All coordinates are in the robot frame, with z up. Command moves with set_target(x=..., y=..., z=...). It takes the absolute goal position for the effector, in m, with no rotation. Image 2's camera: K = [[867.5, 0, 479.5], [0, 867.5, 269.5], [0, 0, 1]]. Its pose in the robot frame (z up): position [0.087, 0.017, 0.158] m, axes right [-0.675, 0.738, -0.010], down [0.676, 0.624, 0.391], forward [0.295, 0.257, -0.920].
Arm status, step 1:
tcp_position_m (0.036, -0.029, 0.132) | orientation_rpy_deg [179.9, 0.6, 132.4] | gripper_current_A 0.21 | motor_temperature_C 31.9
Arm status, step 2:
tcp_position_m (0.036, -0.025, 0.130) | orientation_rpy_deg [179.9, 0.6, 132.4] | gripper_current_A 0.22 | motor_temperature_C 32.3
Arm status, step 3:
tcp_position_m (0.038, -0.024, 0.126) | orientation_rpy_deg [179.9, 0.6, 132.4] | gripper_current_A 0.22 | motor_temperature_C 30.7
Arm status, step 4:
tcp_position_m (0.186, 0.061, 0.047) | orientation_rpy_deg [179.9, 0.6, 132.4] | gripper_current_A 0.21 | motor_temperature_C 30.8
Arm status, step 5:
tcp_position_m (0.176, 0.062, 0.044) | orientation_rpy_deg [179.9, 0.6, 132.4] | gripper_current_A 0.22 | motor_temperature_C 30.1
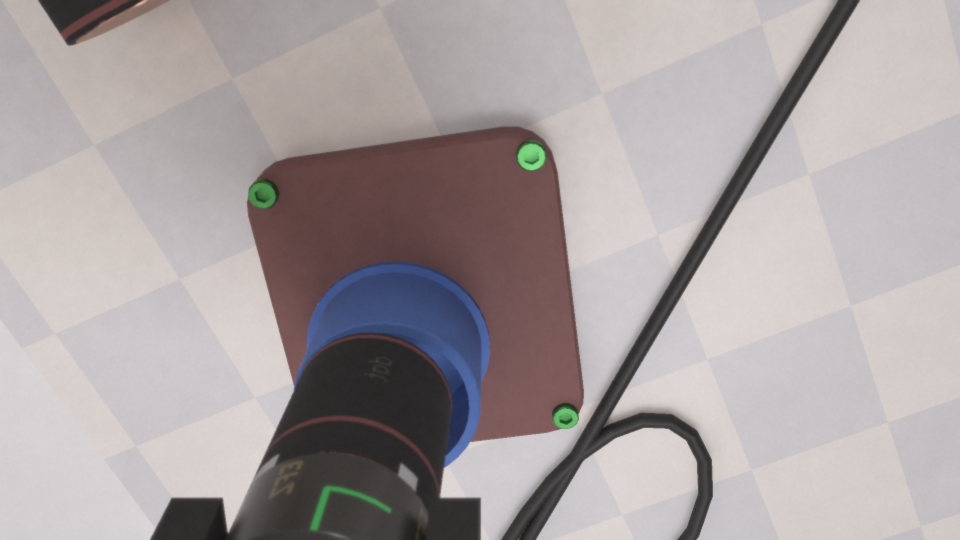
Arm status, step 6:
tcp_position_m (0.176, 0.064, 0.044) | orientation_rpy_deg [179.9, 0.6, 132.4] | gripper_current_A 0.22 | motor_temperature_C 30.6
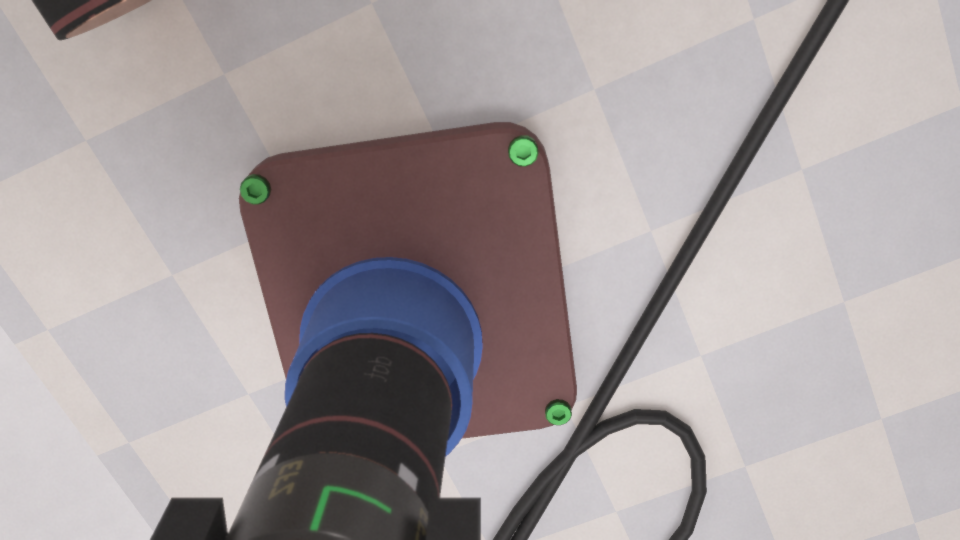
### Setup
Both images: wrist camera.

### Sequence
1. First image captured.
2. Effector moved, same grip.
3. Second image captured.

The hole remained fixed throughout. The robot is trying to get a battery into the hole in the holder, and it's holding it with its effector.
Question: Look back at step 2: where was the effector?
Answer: (0.036, -0.025, 0.130)
